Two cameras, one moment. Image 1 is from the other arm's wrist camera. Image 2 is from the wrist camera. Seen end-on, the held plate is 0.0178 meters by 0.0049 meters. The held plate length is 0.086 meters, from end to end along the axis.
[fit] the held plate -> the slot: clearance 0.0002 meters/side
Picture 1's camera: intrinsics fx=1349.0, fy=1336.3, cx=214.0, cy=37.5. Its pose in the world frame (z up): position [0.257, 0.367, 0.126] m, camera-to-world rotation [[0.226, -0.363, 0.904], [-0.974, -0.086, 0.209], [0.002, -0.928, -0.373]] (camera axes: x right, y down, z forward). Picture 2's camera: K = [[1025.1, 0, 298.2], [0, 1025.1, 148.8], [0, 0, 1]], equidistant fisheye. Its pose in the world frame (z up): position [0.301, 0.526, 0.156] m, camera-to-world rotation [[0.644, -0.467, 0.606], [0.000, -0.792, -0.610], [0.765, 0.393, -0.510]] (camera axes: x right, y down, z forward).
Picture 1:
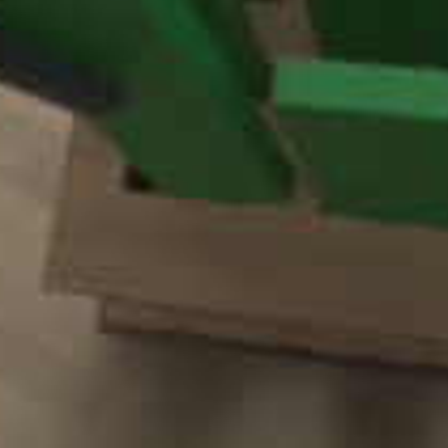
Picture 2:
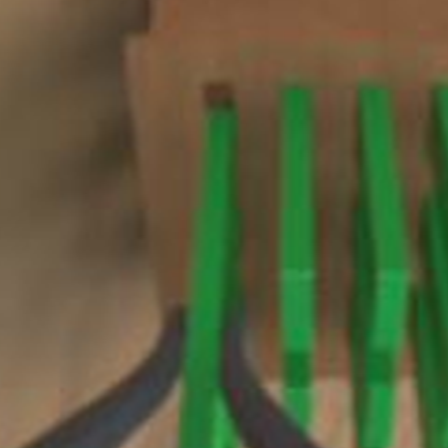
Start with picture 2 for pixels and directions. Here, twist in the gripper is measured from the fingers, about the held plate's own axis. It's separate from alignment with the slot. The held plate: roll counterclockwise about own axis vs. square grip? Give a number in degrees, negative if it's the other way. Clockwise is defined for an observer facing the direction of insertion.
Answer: 0
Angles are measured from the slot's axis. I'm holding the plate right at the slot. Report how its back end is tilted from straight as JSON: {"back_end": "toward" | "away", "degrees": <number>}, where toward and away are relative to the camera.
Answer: {"back_end": "toward", "degrees": 3}
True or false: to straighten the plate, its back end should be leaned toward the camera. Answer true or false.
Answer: false
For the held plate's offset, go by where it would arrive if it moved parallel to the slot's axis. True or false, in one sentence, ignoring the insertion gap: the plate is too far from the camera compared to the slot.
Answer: True, it is too far from the camera.
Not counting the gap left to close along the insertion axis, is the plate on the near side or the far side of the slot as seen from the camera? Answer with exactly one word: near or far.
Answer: far
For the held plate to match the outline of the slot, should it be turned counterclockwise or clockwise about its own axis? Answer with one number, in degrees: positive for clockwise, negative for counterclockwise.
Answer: 0
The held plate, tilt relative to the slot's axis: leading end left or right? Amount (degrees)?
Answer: 0°
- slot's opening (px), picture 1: [189, 178]
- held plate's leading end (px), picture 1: [229, 182]
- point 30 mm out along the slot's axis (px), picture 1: [141, 120]
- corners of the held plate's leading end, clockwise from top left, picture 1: [169, 158], [296, 171], [292, 206], [164, 193]
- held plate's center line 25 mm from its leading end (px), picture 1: [186, 131]
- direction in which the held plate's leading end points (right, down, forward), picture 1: [0.22, 0.34, 0.91]
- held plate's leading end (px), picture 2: [221, 146]
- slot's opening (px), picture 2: [220, 121]
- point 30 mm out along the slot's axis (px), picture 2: [211, 223]
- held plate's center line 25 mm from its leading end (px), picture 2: [216, 225]
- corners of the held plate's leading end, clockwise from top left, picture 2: [207, 109], [232, 108], [235, 182], [211, 182]
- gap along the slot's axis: 0.6 mm
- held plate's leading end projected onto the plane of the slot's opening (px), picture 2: [221, 144]
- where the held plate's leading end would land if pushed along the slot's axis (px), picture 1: [230, 183]
